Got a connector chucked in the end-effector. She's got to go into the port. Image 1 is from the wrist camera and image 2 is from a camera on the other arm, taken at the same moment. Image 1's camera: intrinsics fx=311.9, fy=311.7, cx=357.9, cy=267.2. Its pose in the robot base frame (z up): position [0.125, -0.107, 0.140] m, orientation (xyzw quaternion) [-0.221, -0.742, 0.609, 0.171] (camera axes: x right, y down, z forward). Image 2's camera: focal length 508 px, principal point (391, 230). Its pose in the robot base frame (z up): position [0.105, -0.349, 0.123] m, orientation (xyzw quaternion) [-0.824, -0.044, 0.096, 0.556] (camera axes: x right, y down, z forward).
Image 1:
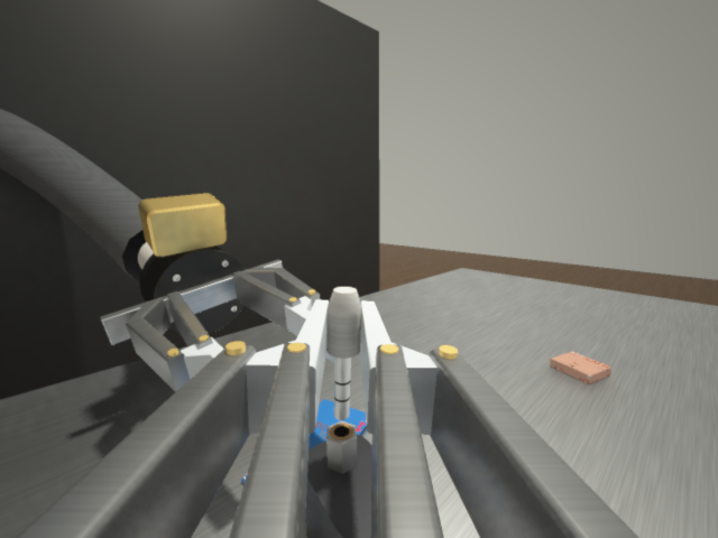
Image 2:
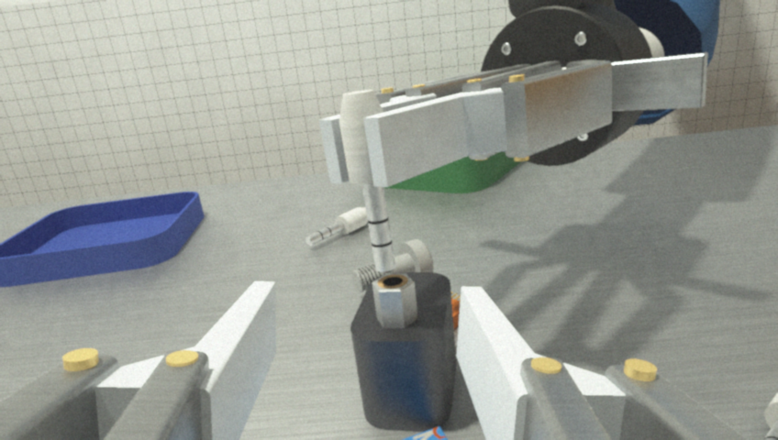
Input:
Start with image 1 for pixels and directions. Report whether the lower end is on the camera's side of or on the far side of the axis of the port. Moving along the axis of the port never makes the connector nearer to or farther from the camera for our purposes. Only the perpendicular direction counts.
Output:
far side
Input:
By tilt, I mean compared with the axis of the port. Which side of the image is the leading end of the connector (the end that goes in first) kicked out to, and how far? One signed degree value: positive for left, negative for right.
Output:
3°
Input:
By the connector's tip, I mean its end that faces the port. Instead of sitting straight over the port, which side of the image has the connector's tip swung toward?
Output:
Left
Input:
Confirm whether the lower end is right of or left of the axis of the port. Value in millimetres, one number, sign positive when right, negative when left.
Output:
0
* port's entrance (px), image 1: (341, 431)
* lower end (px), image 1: (341, 416)
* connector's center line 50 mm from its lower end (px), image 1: (344, 301)
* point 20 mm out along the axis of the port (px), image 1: (340, 387)
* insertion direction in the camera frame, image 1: [0.02, 0.98, 0.20]
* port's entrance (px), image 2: (392, 281)
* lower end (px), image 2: (386, 270)
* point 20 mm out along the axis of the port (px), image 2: (385, 223)
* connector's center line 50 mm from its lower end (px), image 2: (360, 109)
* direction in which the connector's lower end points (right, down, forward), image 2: [0.14, 0.94, 0.32]
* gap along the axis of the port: 5 mm
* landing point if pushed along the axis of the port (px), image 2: (387, 284)
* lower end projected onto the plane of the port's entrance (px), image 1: (341, 427)
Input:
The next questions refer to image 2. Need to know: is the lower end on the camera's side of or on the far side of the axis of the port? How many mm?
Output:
camera's side, 2 mm
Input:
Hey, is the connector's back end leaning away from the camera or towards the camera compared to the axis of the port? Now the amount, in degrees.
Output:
away, 3 degrees
